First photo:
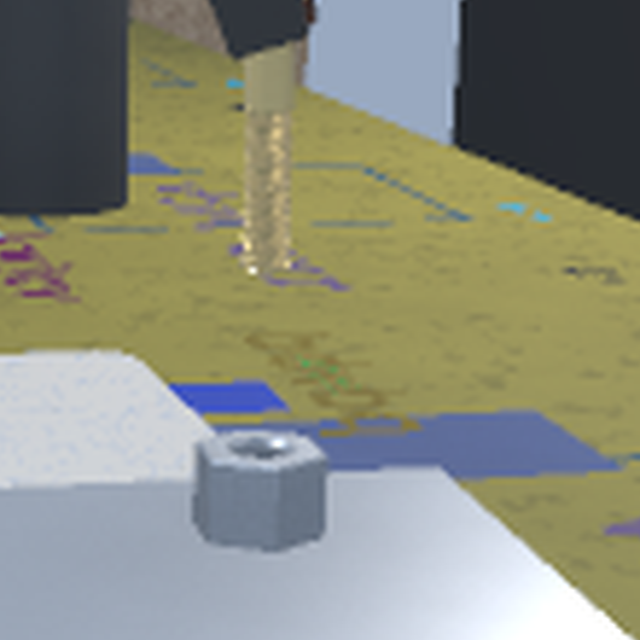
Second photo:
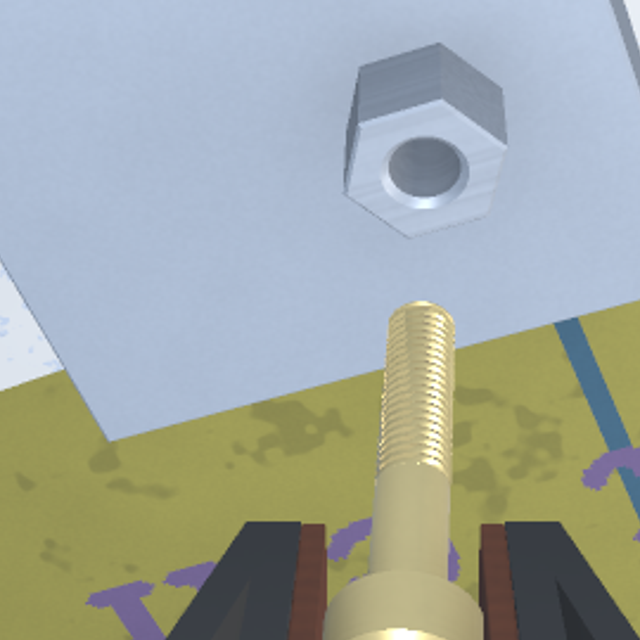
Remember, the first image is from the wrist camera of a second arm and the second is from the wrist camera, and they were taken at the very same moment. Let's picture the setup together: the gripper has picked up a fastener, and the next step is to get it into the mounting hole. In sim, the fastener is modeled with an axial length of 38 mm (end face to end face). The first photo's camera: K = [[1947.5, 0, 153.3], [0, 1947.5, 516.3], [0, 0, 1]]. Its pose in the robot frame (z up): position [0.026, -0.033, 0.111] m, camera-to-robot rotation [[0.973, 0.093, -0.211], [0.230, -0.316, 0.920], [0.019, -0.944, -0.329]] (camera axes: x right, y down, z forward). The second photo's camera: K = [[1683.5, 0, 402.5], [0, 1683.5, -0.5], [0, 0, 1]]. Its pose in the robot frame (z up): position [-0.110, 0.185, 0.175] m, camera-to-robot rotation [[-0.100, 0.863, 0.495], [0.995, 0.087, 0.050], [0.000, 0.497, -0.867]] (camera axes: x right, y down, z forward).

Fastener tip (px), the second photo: (421, 325)
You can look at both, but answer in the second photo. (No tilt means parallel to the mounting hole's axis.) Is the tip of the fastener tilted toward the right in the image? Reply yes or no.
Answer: yes
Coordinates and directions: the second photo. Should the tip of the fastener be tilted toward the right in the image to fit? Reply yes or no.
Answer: no
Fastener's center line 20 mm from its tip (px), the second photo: (412, 496)
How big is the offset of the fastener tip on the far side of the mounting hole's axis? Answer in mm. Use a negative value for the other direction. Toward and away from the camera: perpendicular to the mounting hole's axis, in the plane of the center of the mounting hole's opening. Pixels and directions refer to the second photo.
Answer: -0.2
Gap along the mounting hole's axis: 22.9 mm
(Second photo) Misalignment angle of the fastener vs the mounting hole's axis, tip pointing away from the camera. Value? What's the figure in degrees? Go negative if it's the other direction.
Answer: +1
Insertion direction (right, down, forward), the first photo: [-0.02, 0.94, 0.33]
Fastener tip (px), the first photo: (266, 267)
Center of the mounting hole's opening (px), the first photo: (260, 447)
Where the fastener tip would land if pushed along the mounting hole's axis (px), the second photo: (419, 171)
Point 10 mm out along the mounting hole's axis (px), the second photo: (426, 235)
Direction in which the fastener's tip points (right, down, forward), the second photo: [0.05, -0.48, 0.87]
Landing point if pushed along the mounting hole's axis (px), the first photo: (259, 448)
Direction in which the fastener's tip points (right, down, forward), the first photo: [0.00, 0.93, 0.37]
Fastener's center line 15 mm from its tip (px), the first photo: (268, 143)
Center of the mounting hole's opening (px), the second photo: (424, 173)
